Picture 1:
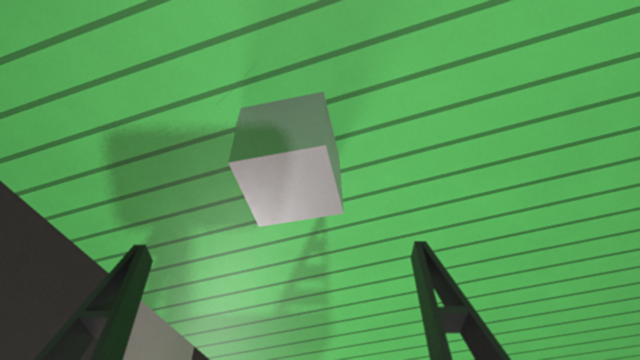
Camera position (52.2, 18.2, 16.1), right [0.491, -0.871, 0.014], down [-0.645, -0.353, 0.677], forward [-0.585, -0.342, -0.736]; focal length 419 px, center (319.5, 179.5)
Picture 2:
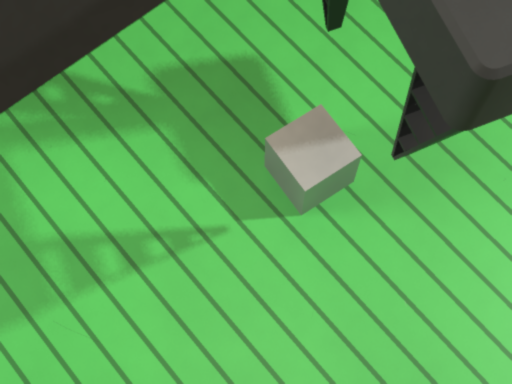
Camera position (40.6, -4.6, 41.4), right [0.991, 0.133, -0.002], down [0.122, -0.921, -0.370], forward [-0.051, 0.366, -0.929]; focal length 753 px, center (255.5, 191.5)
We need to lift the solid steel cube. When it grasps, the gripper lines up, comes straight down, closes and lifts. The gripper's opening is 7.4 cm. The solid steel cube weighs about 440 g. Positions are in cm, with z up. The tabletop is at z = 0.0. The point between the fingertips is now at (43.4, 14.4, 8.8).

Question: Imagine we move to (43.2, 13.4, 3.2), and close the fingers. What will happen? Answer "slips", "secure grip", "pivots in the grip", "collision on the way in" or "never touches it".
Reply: secure grip

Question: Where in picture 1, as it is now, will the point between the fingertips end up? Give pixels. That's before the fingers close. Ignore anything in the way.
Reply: (308, 145)

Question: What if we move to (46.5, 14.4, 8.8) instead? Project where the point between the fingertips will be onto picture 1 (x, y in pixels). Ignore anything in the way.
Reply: (336, 180)

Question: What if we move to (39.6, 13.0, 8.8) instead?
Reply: (268, 322)

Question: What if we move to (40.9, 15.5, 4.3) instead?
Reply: (232, 185)

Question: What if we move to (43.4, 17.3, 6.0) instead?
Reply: (200, 150)
